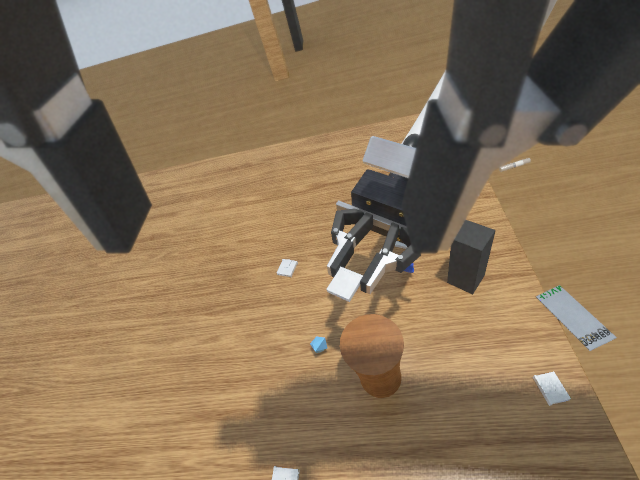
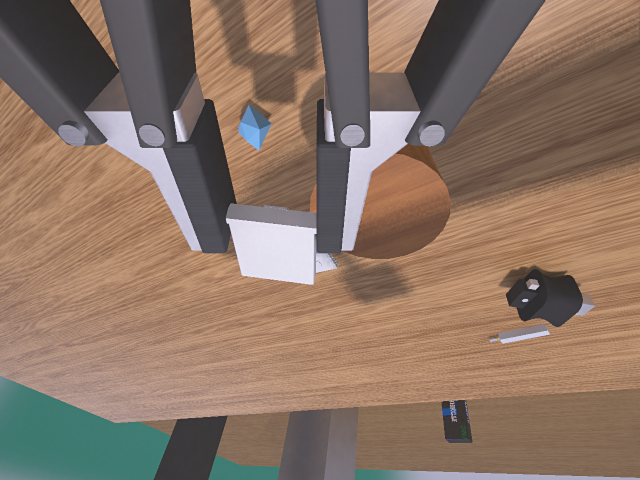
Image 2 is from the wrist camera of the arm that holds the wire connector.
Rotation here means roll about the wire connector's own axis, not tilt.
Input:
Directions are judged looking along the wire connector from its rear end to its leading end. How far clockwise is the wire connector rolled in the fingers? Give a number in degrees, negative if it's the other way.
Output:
9
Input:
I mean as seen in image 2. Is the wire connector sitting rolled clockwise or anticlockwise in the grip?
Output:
clockwise
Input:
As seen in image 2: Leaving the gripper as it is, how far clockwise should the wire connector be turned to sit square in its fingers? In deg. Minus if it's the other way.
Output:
-9
